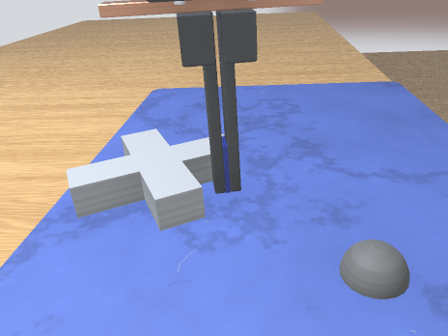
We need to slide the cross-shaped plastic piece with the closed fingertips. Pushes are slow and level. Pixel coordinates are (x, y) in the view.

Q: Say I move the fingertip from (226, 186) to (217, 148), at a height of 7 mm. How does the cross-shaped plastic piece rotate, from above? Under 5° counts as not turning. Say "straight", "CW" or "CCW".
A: CCW
